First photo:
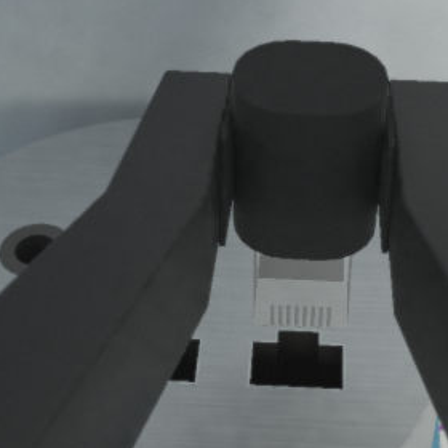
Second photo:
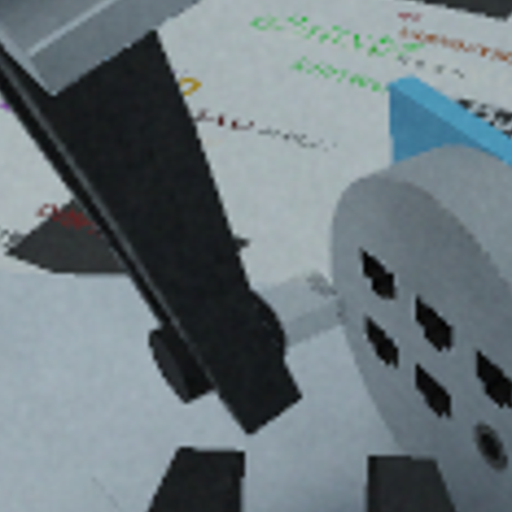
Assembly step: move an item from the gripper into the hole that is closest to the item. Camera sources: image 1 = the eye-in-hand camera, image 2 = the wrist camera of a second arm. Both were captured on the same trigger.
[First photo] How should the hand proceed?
It's lined up and straight, so guide it straight in.
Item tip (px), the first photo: x=300, y=307
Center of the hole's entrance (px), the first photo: x=297, y=365
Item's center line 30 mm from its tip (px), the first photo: x=308, y=126
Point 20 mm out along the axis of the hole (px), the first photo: x=301, y=259
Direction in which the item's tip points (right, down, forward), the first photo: [-0.01, 0.79, 0.61]
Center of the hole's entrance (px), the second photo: x=378, y=274
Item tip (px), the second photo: x=331, y=294
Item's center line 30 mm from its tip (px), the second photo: x=200, y=352
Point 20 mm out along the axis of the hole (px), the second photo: x=295, y=311
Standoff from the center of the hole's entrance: 11.4 mm
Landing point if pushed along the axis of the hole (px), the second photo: x=377, y=273
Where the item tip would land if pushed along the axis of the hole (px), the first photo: x=298, y=366

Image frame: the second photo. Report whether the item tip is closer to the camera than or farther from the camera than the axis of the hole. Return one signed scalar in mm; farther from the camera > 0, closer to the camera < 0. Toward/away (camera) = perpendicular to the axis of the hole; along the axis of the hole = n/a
+0.1
